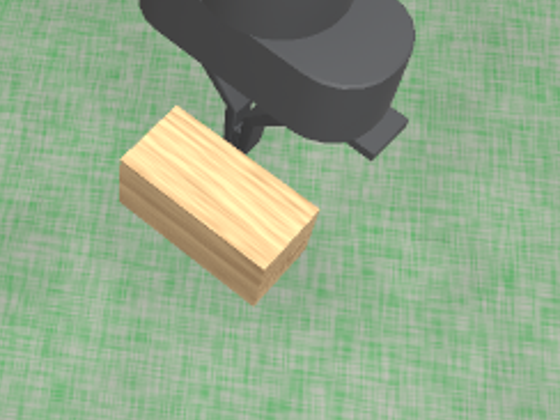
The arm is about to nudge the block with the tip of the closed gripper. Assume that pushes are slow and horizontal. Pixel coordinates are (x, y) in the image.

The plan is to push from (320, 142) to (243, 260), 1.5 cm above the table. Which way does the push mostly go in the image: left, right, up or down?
down

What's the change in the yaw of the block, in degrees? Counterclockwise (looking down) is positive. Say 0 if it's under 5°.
-42
